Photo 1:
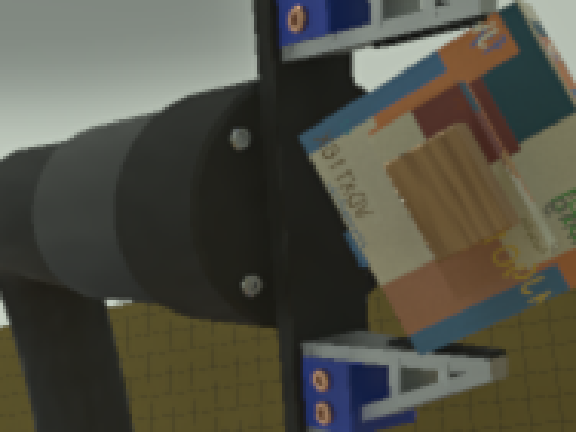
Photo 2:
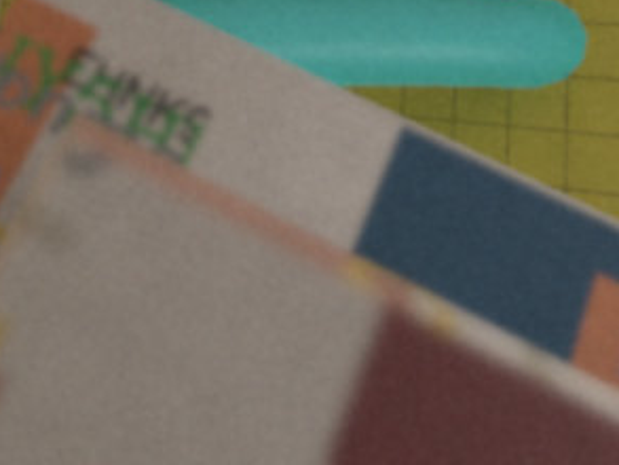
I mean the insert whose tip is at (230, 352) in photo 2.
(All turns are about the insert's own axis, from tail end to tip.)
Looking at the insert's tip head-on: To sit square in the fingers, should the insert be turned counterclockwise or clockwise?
clockwise
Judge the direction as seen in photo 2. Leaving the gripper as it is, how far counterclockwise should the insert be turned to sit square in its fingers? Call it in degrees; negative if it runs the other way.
24
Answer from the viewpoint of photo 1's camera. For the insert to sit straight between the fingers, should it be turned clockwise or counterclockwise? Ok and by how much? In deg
24 deg clockwise
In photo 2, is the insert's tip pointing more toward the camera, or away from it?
away
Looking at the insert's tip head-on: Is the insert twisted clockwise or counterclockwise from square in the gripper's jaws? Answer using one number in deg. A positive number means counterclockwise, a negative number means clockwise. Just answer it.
24
